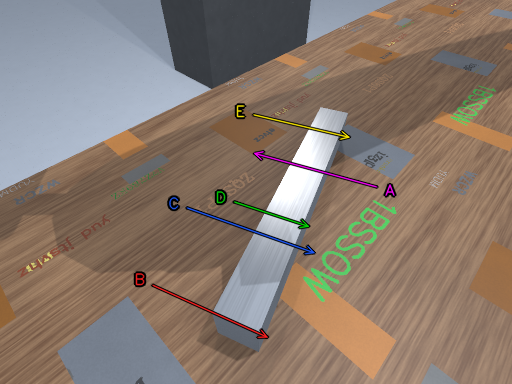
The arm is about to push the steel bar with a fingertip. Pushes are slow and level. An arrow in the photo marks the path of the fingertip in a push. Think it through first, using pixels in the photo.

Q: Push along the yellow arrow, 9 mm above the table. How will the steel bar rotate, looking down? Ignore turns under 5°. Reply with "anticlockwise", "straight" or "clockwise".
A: Center of mass: (297, 198)
Path: (253, 114) to (348, 137)
Looking along the push, its line passes 72 mm left of the center of mass.
Pushing on the left turns it clockwise.
Answer: clockwise
